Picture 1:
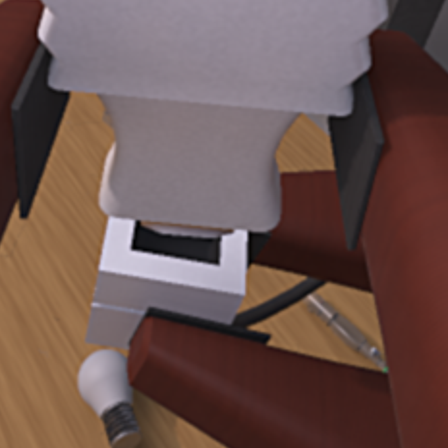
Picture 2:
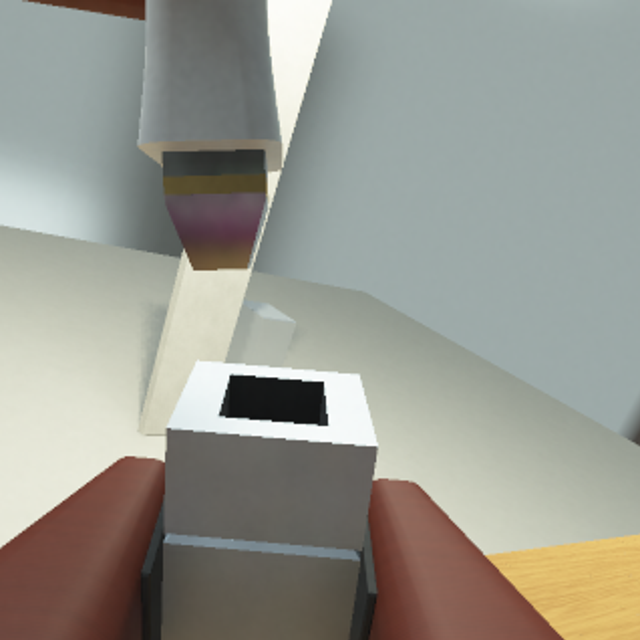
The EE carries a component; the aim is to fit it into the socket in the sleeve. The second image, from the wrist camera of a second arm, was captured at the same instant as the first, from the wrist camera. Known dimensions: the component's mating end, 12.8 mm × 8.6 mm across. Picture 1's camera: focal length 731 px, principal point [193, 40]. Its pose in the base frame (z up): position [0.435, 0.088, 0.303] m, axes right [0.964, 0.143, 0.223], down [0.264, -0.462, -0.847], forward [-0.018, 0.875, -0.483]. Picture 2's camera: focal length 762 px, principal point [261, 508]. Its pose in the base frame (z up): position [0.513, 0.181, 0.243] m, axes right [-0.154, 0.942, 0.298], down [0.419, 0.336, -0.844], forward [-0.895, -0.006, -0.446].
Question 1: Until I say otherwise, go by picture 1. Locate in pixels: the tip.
[188, 220]

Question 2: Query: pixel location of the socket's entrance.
[178, 230]

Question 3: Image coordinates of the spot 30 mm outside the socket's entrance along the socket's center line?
[216, 110]

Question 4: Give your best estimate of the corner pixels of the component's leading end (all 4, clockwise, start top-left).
[165, 203], [213, 207], [211, 237], [161, 233]

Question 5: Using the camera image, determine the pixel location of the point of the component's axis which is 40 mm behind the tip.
[204, 38]

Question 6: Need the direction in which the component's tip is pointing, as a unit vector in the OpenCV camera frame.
[-0.05, 0.67, 0.74]

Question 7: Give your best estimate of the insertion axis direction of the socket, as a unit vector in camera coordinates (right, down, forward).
[-0.19, 0.72, 0.67]

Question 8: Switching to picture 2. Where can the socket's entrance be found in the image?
[275, 397]

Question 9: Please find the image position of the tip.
[223, 269]

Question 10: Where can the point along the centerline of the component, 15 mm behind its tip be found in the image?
[216, 92]

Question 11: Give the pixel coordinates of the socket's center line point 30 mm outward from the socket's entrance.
[305, 57]

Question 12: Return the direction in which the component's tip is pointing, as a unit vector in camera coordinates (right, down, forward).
[0.02, 0.95, 0.31]

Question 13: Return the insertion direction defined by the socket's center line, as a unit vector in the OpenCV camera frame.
[-0.08, 0.90, 0.43]

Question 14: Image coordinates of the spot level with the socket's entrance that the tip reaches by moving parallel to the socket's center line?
[216, 392]

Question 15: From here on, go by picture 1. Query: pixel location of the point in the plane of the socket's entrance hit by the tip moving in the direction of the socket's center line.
[174, 262]

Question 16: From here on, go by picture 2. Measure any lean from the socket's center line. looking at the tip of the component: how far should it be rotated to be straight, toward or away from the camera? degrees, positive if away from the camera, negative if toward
+8°

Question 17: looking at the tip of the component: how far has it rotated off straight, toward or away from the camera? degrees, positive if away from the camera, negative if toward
-8°

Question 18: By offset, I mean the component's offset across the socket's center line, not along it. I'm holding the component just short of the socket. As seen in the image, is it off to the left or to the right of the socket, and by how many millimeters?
To the left, 6 mm

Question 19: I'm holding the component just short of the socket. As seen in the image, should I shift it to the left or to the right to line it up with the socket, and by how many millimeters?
To the right, 6 mm

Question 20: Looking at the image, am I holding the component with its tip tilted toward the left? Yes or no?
No

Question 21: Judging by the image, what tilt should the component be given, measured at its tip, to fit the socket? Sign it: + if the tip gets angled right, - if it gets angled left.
-6°

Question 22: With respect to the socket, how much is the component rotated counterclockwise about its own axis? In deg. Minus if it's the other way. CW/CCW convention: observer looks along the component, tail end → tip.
+1

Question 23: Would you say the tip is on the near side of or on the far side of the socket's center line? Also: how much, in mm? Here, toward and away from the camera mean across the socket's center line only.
0 mm
